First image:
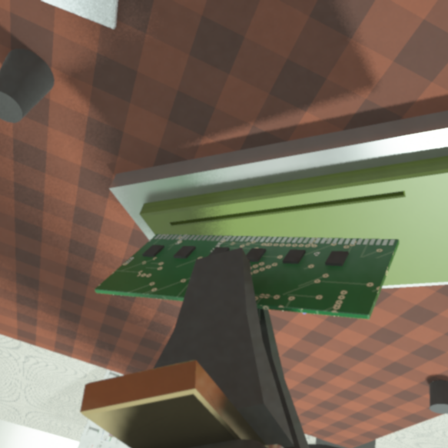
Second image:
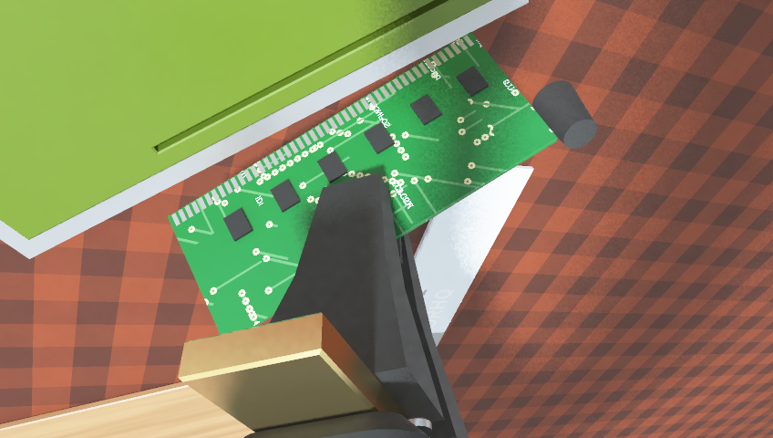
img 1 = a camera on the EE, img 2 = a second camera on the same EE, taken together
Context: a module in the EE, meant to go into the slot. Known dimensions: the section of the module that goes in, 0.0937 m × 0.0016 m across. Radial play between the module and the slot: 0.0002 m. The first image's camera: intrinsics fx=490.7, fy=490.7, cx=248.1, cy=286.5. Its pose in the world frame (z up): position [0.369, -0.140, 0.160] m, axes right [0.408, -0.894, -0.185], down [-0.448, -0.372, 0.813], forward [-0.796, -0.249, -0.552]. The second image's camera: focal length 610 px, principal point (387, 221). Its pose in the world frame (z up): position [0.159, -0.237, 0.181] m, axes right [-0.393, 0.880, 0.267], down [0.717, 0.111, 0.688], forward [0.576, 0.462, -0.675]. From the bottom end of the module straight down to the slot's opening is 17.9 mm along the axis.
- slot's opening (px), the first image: (275, 211)
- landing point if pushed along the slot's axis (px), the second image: (308, 88)
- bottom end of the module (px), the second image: (320, 124)
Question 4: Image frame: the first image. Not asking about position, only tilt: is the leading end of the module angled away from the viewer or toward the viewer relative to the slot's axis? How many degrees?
away, 15°
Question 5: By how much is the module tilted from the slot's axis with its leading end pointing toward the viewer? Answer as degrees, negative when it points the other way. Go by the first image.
-15
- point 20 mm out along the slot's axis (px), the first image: (266, 251)
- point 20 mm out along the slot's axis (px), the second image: (314, 115)
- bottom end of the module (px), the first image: (263, 238)
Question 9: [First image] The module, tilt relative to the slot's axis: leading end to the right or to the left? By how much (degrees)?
right, 16°
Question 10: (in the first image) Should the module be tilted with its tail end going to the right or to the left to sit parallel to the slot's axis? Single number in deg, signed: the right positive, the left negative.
16
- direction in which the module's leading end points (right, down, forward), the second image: [-0.49, -0.78, 0.39]
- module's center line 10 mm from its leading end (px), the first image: (251, 252)
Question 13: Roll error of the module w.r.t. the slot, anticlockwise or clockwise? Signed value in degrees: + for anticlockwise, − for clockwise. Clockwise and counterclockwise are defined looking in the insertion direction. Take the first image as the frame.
-2
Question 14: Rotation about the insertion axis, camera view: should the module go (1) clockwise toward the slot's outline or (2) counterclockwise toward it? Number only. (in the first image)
2
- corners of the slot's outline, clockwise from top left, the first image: (172, 222), (397, 192), (398, 196), (175, 226)
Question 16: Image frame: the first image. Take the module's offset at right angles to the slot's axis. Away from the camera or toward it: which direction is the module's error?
Toward the camera.
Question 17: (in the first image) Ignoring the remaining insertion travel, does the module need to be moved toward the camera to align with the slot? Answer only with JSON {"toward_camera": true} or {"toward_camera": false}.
{"toward_camera": false}
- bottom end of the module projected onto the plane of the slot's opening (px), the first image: (271, 201)
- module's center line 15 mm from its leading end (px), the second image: (346, 167)
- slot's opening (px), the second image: (300, 74)
